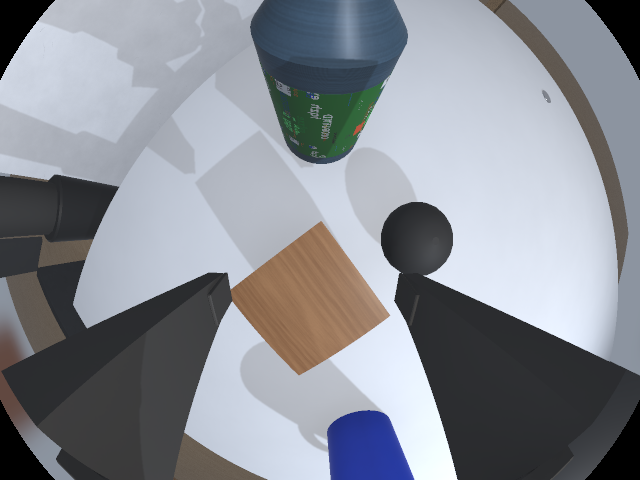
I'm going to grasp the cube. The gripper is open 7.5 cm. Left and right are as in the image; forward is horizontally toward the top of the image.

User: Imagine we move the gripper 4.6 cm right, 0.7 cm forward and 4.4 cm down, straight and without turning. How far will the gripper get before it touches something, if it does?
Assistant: About 1.0 cm
